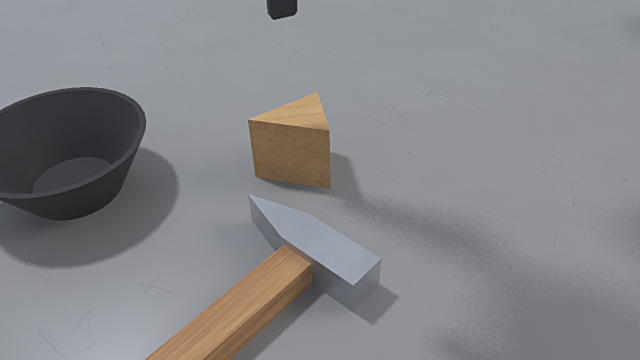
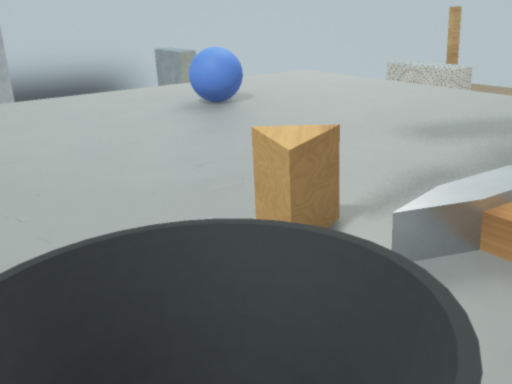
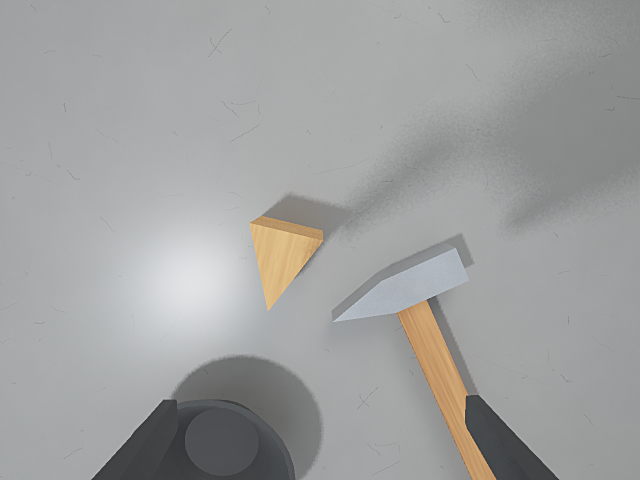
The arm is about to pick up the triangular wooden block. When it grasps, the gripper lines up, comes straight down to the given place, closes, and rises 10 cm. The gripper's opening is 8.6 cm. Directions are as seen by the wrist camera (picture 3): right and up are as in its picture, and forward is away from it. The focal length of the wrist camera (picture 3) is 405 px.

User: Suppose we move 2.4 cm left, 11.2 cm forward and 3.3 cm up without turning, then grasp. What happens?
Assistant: It's held firmly, and lifts cleanly.

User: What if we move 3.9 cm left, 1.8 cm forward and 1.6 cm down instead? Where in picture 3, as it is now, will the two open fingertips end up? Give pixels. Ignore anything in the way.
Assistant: (81, 435) and (332, 432)

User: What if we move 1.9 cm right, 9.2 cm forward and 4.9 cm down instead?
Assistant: (275, 430) and (439, 428)

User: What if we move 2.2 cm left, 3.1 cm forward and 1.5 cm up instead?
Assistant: (148, 337) and (377, 334)

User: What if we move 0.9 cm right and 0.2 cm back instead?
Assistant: (207, 416) and (500, 411)

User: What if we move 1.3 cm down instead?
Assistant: (177, 457) and (465, 453)

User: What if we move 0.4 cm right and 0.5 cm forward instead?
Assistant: (196, 405) and (471, 401)

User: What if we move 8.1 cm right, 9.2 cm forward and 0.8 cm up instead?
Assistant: (393, 323) and (556, 321)

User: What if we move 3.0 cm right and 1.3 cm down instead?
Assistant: (278, 455) and (565, 451)
